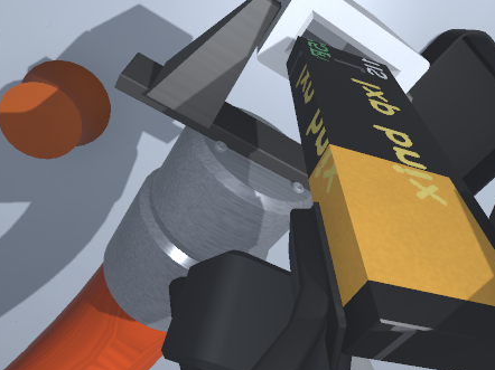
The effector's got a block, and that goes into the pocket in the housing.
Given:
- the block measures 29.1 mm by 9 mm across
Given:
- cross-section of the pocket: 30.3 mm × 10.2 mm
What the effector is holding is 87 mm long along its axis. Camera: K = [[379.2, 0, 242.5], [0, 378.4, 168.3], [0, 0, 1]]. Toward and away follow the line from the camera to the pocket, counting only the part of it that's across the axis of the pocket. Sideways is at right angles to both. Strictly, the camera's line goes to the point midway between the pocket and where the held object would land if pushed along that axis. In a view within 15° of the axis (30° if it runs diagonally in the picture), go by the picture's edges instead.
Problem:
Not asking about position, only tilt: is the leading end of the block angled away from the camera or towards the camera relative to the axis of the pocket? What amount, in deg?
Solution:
towards, 6 degrees
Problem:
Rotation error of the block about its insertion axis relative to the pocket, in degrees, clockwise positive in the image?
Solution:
-13
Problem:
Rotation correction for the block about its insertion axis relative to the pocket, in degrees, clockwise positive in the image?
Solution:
+13
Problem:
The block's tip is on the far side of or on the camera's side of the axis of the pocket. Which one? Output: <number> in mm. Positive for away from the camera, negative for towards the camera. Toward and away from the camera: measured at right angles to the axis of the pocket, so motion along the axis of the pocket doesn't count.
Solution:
-1.6
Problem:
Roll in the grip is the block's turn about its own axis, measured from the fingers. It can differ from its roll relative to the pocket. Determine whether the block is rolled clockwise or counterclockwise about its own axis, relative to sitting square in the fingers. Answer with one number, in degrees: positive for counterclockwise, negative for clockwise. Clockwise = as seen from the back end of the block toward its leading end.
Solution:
-20
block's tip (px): x=336, y=64
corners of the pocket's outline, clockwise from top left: x=313, y=20, x=391, y=73, x=369, y=99, x=293, y=50
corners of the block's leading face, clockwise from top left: x=297, y=35, x=386, y=64, x=370, y=90, x=285, y=63
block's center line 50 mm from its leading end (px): x=381, y=169
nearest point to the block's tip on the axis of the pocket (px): x=344, y=64
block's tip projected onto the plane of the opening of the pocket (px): x=334, y=61
